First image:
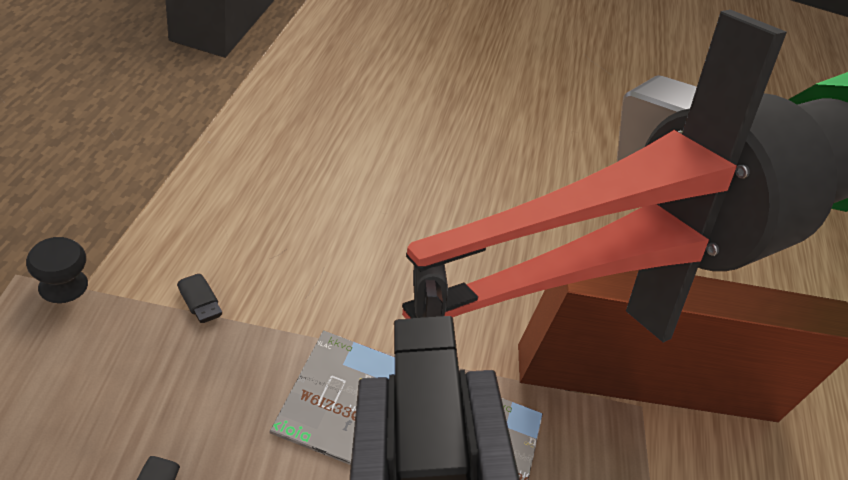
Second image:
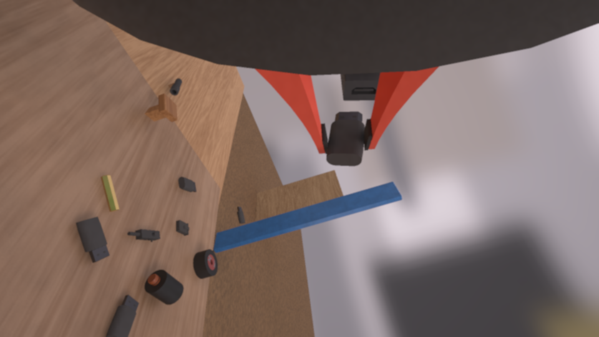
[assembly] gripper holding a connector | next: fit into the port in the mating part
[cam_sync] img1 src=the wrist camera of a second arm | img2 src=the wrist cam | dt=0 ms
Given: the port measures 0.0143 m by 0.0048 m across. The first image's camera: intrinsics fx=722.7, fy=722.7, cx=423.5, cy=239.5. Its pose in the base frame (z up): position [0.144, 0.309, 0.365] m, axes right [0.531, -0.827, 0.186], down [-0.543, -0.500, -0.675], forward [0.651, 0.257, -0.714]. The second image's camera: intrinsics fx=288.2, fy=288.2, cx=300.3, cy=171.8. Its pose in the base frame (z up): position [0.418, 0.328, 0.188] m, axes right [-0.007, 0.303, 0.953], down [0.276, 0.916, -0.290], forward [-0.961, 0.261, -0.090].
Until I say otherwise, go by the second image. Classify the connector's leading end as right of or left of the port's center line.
Left
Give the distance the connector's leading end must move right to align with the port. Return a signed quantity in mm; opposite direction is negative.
10.0
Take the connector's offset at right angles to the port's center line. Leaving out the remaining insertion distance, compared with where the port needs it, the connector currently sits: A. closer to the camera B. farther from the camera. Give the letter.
A
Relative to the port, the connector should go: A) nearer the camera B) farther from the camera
B
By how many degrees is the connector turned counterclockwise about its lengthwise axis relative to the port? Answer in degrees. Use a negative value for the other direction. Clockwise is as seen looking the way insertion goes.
7
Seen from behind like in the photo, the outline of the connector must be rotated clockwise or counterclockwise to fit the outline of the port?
clockwise
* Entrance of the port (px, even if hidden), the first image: [425, 353]
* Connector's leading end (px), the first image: [433, 317]
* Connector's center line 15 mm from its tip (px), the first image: [430, 289]
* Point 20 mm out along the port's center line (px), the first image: [422, 299]
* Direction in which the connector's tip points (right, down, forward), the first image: [0.05, 0.45, -0.89]
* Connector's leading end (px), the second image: [349, 114]
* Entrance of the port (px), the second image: [363, 90]
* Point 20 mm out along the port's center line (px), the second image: [368, 112]
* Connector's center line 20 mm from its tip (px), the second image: [345, 141]
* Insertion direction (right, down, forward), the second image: [0.02, -0.78, 0.63]
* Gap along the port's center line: 24.7 mm
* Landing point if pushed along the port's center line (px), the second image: [345, 87]
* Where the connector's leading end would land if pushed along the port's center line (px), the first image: [438, 384]
